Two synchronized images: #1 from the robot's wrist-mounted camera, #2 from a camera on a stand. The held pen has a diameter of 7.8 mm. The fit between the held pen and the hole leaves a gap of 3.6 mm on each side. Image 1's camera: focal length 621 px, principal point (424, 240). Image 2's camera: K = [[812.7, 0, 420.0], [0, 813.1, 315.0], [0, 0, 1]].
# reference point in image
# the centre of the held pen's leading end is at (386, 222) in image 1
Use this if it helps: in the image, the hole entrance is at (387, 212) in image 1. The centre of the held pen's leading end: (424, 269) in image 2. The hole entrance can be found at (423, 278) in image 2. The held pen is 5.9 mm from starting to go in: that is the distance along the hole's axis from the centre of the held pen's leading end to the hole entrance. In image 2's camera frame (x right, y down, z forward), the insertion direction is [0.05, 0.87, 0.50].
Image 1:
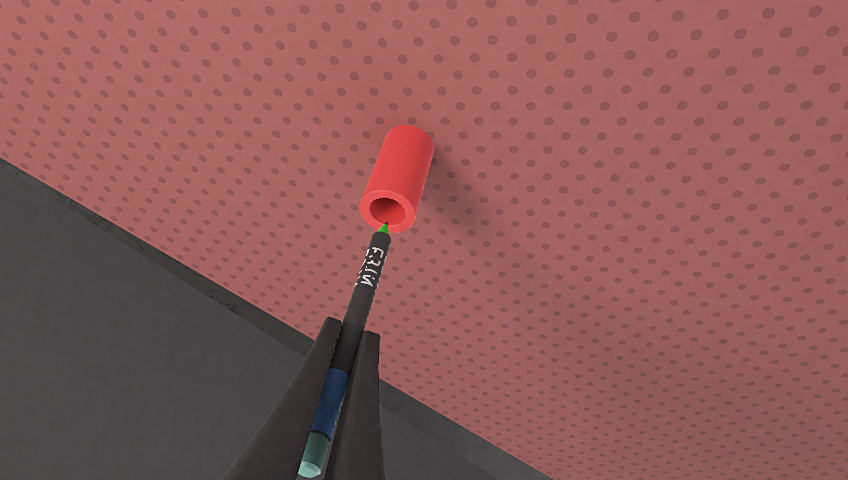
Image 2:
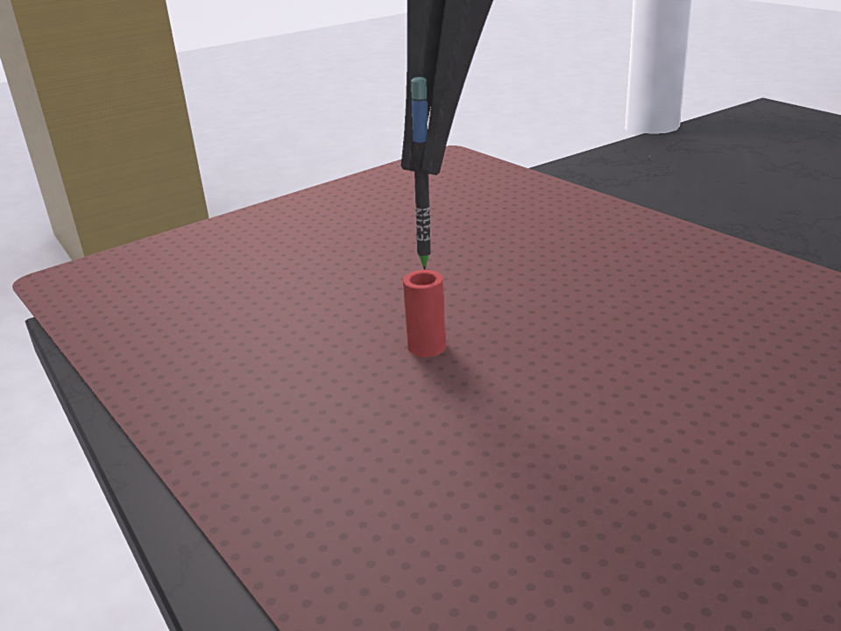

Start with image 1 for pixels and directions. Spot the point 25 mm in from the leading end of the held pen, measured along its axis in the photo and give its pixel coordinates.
(372, 265)

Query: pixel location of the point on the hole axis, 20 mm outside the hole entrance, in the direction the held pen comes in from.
(375, 246)

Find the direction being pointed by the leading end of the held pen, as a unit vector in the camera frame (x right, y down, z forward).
[0.16, -0.66, 0.73]

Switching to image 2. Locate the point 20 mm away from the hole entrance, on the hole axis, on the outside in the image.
(421, 247)

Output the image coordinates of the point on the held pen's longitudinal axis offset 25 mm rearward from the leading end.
(423, 228)

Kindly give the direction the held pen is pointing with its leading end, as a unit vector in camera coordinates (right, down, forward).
[0.03, 0.89, 0.46]

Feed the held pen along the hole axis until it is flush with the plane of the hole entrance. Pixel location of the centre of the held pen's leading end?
(425, 278)

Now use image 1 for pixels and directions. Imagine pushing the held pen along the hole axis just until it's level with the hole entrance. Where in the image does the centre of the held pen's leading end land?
(390, 212)

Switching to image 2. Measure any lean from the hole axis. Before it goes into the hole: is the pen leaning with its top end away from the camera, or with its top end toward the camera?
away

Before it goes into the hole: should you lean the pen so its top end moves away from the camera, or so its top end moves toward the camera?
toward

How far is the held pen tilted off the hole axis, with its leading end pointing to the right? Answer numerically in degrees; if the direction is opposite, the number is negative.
-1.4

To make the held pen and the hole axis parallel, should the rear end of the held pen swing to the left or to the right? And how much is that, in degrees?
1.4 deg left

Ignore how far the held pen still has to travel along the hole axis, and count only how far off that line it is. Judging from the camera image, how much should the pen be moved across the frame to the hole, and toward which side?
1.2 mm toward the left

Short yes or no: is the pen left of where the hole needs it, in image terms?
No

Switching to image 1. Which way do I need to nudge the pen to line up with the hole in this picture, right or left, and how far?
Left, 1.1 mm

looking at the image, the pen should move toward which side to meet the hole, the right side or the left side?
the left side

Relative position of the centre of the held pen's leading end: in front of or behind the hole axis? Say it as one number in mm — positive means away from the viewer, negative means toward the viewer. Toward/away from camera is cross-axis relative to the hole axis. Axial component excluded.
-0.6
